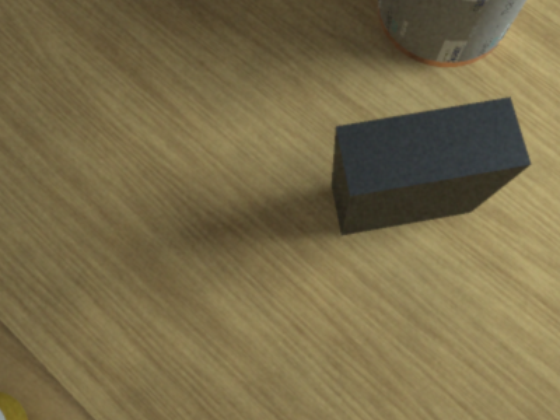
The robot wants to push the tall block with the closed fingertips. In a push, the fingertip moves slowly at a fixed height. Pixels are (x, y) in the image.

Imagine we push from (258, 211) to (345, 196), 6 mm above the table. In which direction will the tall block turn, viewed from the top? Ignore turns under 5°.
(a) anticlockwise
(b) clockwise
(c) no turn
c
